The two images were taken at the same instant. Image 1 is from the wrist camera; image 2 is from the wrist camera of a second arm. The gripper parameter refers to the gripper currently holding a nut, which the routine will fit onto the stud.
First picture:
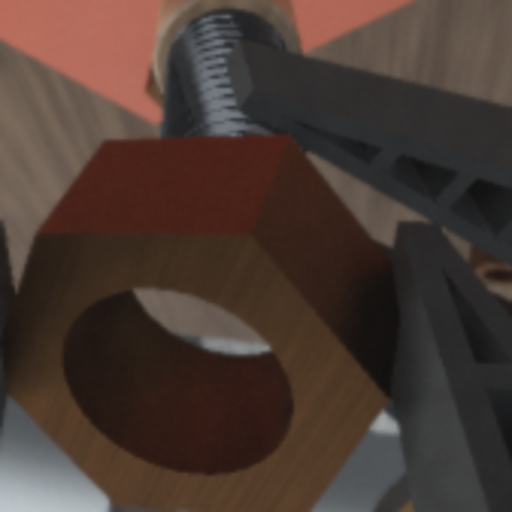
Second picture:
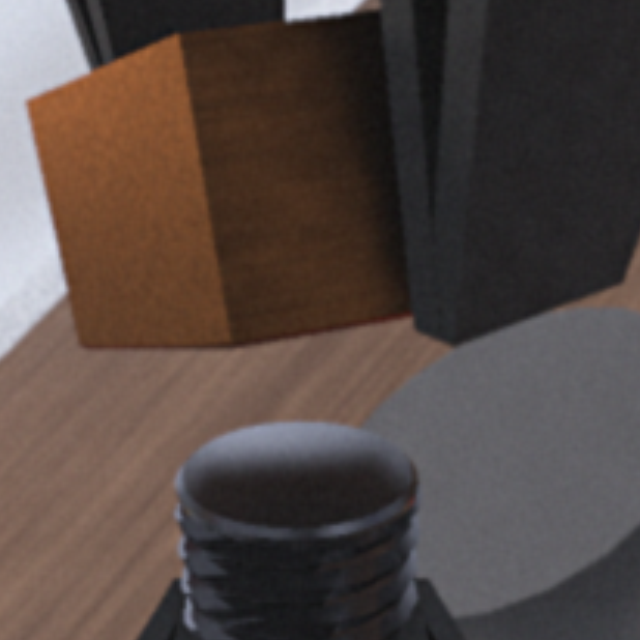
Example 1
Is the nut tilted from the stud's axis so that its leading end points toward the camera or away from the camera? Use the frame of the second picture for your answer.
Toward
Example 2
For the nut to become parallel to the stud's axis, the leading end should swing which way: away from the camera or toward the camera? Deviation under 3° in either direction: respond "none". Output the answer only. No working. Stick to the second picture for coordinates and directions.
Away
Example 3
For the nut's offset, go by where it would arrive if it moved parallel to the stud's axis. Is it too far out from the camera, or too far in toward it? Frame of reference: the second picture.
Too far out from the camera, 3.2 mm.
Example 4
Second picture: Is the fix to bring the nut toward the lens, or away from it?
Toward the lens, 3.2 mm.
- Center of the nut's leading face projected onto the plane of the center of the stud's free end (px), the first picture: [219, 209]
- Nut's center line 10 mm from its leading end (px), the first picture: [188, 353]
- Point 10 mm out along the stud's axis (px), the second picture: [293, 316]
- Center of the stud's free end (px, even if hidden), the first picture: [237, 238]
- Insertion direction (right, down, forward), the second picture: [0.02, 0.86, 0.52]
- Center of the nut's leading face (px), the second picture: [323, 308]
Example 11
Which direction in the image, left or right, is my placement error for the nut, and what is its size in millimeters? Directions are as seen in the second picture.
Right, 1.8 mm
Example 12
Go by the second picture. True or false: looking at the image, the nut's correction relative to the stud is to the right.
False
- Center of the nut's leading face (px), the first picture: [221, 273]
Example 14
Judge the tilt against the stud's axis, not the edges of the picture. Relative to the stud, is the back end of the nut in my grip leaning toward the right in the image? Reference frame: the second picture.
No
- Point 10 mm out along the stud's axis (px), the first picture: [241, 308]
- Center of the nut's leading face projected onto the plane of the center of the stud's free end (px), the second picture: [324, 447]
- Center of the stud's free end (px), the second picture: [297, 469]
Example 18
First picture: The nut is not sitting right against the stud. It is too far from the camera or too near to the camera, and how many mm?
Too near to the camera, by 3.3 mm.
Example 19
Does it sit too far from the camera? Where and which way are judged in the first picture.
No.
